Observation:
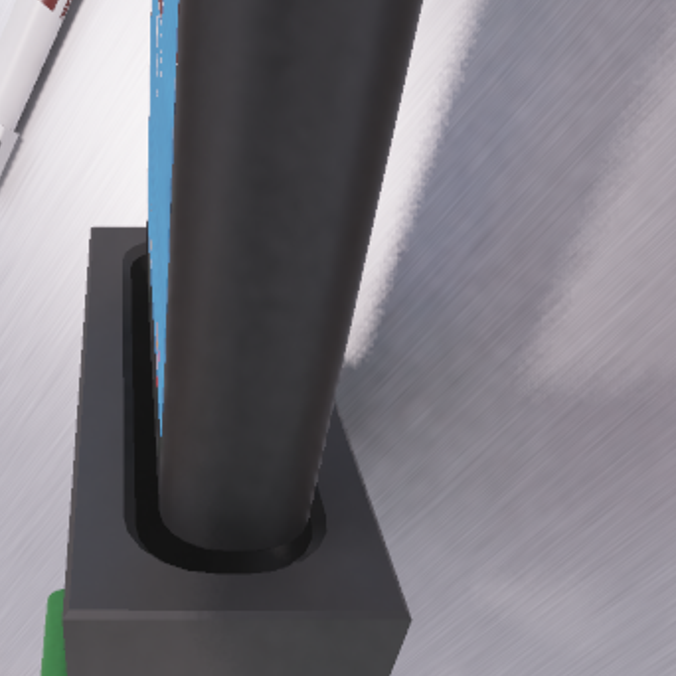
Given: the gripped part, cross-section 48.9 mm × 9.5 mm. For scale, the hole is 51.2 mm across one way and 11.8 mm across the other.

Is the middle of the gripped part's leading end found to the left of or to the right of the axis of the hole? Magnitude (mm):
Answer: Right, 0.5 mm

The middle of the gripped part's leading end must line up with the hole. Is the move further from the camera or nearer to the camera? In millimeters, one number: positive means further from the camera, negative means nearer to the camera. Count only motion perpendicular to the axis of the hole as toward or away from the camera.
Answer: +1.0

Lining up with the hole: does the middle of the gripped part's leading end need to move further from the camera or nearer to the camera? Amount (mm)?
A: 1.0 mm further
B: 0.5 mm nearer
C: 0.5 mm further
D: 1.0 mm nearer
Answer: A

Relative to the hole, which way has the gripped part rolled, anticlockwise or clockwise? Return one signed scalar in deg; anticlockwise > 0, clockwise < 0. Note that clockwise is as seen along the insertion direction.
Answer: 0
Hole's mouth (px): [203, 360]
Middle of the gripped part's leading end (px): [208, 361]
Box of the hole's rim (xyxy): [130, 240, 326, 564]
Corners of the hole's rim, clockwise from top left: [130, 240], [242, 242], [326, 564], [136, 564]
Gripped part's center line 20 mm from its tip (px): [234, 59]
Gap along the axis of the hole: 0.5 mm
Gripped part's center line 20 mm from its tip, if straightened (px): [234, 59]
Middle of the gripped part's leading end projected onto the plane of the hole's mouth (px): [208, 367]
